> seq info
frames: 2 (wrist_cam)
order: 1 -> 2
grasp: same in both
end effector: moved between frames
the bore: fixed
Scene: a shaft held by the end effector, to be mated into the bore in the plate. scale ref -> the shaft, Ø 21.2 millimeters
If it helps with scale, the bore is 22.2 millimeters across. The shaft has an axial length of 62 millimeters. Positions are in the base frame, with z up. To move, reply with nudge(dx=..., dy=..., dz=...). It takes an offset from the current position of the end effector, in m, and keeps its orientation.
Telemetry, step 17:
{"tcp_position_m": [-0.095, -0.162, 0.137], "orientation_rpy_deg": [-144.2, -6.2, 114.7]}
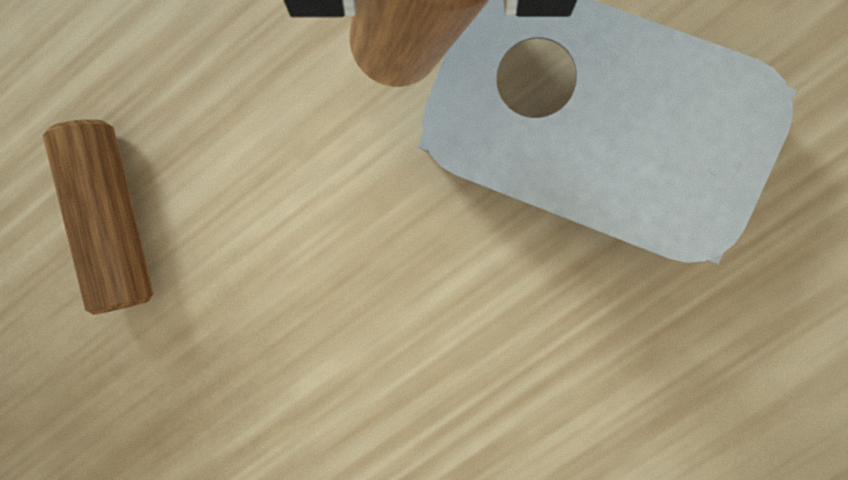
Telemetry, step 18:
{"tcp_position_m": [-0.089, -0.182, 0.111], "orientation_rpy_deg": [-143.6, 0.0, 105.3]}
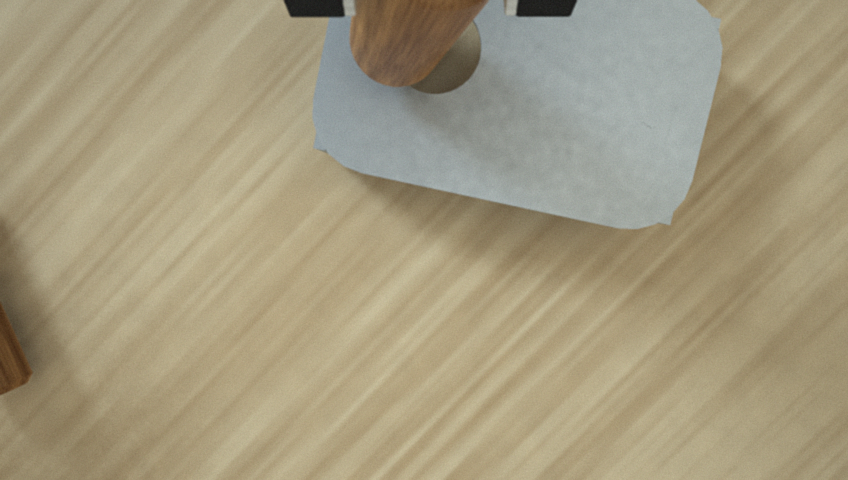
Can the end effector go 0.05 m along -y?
nudge(dx=0.000, dy=-0.050, dz=0.000)
